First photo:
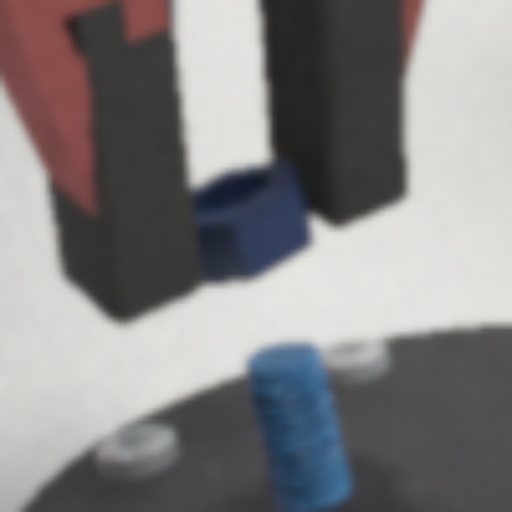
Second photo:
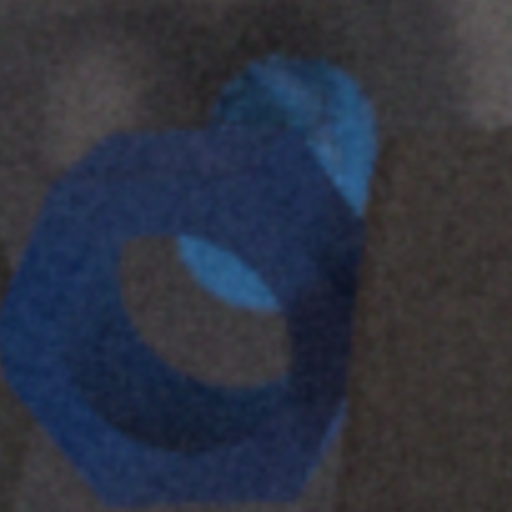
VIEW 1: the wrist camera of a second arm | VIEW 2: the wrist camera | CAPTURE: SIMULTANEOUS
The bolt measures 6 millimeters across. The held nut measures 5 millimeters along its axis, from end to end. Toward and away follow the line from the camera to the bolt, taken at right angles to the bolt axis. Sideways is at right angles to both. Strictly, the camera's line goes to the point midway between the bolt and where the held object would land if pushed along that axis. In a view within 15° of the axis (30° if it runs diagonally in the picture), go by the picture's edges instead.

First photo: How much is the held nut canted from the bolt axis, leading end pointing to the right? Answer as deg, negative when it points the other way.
7.8
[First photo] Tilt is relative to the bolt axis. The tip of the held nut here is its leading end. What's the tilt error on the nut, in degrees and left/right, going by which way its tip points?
7.8° right
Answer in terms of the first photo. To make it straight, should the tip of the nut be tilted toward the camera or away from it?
The tip should be tilted 5.1° toward the camera.
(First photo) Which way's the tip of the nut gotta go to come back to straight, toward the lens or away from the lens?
Toward
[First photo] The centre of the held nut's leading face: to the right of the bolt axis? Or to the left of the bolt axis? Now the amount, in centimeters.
0.05 cm left
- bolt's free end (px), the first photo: (281, 353)
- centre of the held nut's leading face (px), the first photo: (252, 255)
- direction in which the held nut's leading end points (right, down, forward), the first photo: [0.35, 0.87, 0.35]
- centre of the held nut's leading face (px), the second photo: (225, 283)
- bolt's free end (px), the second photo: (262, 225)
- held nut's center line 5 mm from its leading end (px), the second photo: (176, 344)
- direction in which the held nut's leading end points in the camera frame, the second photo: [0.10, -0.34, 0.93]
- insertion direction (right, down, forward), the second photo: [-0.06, -0.32, 0.95]
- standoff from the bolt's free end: 0.77 cm
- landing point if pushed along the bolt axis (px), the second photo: (253, 209)
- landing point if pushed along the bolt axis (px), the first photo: (274, 353)
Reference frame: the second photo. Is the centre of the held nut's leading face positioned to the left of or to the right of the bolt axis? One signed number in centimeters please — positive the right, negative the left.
-0.04
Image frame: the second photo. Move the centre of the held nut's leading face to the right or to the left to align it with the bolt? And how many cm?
0.04 cm right
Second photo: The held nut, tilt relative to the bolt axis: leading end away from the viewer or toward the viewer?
toward
